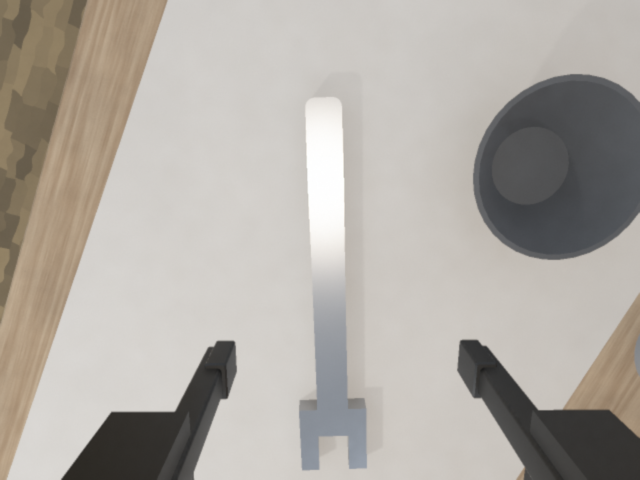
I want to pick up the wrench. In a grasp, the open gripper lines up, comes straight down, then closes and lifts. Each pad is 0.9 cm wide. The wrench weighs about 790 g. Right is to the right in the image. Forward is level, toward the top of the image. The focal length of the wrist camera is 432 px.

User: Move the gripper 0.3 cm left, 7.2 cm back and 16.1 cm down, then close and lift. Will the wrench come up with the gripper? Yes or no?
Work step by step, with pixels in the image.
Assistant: Open fingertips: [276, 337] and [377, 336]
Their height above the table: 0.8 cm
Way in: clear.
The fingers overlap it by 0.6 cm from their tips.
Width at the pads: 2.3 cm
Once gripped, the pads press on it head-on.
Weight: about 790 g
Center of mass: [329, 316], 1.6 cm horizontally from the middle of where it's gripped
The pads can hold that.
Answer: Yes
